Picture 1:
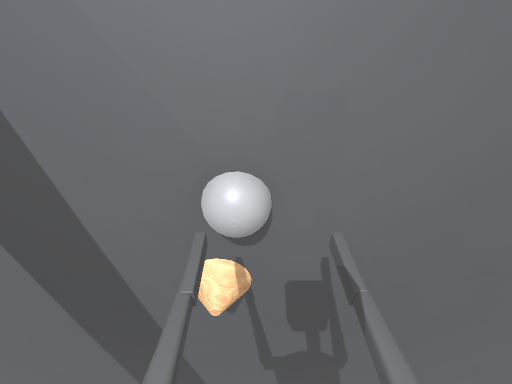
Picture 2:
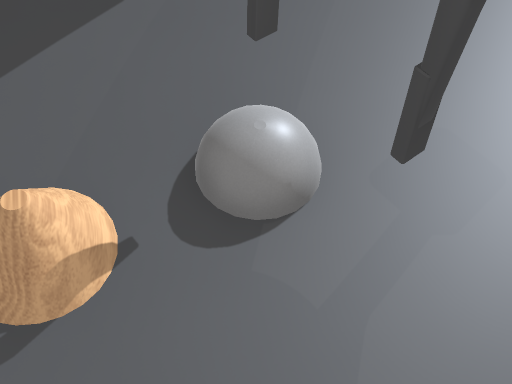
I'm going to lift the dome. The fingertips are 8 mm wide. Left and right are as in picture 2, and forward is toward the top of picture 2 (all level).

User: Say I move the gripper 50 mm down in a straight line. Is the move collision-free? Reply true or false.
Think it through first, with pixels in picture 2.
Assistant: Path of the gripper's tip: (329, 88) to (315, 177)
Height above the table: 54 mm to 4 mm
After 34 mm, a finger hits the dome at (253, 105).
Answer: false
